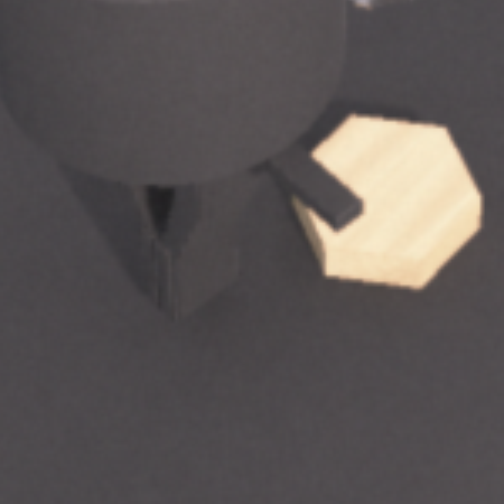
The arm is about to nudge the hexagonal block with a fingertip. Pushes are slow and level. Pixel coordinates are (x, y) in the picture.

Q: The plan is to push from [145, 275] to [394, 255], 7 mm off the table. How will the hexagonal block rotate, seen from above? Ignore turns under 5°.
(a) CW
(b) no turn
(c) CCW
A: c
